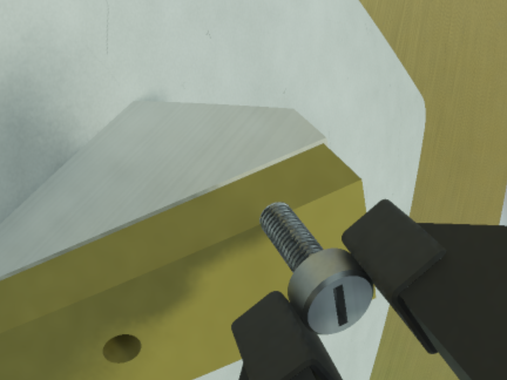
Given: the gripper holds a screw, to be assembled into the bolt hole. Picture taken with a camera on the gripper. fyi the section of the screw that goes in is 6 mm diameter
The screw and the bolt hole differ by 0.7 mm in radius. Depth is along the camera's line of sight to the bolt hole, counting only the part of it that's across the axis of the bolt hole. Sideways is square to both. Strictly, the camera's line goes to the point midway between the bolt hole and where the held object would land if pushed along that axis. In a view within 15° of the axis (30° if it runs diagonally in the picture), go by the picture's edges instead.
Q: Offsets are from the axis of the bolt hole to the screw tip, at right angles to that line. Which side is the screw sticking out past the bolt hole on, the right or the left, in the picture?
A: right
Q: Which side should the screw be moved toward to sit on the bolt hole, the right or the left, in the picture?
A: left
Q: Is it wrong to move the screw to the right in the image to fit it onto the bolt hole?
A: Yes
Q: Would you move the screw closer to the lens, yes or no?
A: No
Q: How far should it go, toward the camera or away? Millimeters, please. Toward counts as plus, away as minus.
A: -16.3 mm
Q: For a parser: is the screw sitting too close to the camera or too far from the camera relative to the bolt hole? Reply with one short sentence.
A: It is too close to the camera.
